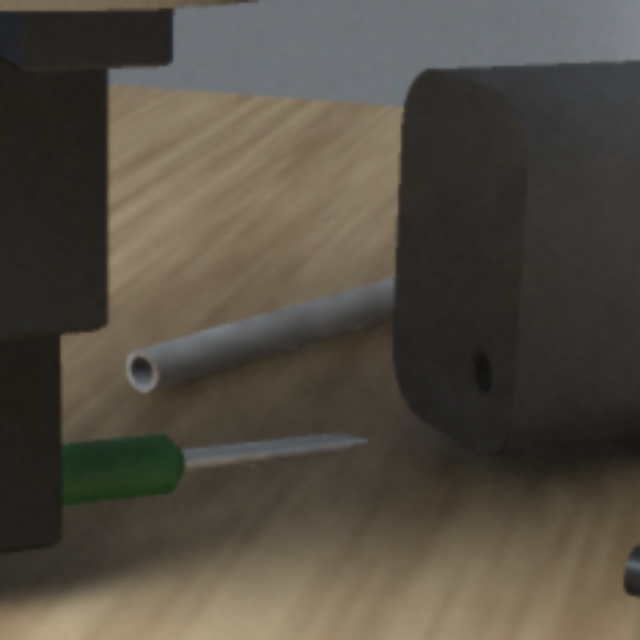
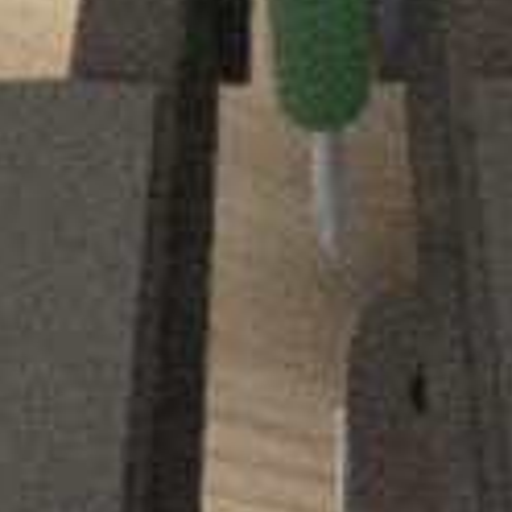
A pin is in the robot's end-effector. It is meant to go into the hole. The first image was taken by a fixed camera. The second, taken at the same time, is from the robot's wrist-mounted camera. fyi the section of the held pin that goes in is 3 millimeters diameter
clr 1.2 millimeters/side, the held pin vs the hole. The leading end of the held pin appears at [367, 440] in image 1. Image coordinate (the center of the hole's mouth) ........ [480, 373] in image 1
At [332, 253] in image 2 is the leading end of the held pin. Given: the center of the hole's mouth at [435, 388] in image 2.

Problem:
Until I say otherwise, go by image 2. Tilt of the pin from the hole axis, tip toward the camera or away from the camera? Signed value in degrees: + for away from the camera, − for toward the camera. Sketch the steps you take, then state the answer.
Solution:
Tip at [332, 253]
30 mm back along its center line: [323, 91]
If it were straight, that would be at [333, 83]
The difference has a component of 8.9 px toward the camera
At about 10.48 px/mm, that's 8.9 / 10.48 = 0.8 mm
Its back end leans asin(0.8 / 30) = 2° that way, so its tip points away from the camera
Answer: +2
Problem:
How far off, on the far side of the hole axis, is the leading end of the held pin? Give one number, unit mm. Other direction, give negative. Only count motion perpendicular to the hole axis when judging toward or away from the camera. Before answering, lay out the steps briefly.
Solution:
Image 2: tip at [332, 253], hole at [435, 388]
Image 1: tip at [367, 440], hole at [480, 373]
Let g be the gap along the axis, d the offset away from image 2's camera, and s the offset to the right in image 2
s ≈ -11.6 mm
In image 2 it looks 10.0 mm out along the axis: 0.37 g + 0.92 d + 0.09 s = 10.0
In image 1 it looks 16.5 mm out along the axis: 0.87 g + 0.23 d + 0.43 s = 16.5
Solving: g = 24.1 mm, d = 2.3 mm
Answer: +2.3
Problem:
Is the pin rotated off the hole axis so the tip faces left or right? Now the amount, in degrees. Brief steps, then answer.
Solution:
Tip at [332, 253]
30 mm back along its center line: [323, 91]
If it were straight, that would be at [333, 83]
The difference has a component of 9.4 px left
At about 12.04 px/mm, that's 9.4 / 12.04 = 0.8 mm
Its back end leans asin(0.8 / 30) = 2° that way, so its tip points right
Answer: Right, 2 degrees
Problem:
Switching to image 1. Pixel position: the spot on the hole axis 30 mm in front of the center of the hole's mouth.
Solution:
[294, 394]
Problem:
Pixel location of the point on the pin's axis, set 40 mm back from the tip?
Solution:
[96, 471]
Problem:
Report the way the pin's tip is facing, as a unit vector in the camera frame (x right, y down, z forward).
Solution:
[0.87, -0.11, 0.47]
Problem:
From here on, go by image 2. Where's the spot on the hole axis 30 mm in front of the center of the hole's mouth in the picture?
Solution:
[453, 259]
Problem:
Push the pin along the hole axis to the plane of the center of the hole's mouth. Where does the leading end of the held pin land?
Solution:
[331, 355]
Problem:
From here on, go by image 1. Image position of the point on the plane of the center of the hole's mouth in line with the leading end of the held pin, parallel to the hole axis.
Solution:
[517, 421]
